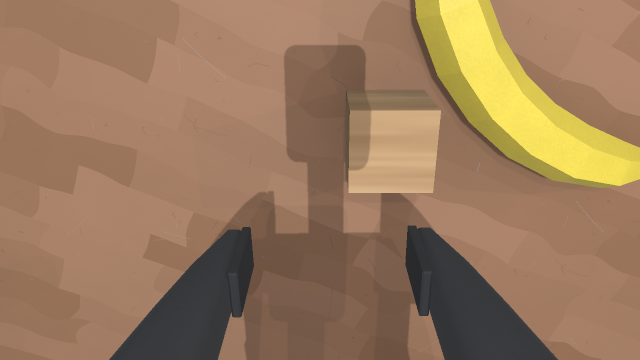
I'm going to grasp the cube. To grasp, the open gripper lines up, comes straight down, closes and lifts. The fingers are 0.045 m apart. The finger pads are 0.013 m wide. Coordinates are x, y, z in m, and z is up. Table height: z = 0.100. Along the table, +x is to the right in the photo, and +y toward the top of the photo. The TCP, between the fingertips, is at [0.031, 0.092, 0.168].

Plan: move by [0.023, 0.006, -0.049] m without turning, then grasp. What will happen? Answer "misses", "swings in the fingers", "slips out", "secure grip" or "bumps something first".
secure grip
